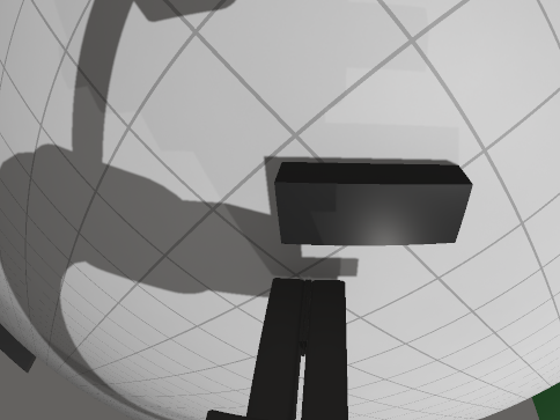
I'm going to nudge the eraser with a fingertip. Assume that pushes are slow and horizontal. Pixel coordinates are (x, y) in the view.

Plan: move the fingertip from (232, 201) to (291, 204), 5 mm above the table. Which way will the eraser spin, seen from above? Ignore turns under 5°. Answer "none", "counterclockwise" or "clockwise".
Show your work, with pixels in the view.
In the view, it goes mostly right.
The center of mass is at (372, 205).
The push's line passes through the center of mass.
Pushing right, through the center of mass, slides it with almost no turn.
Answer: none
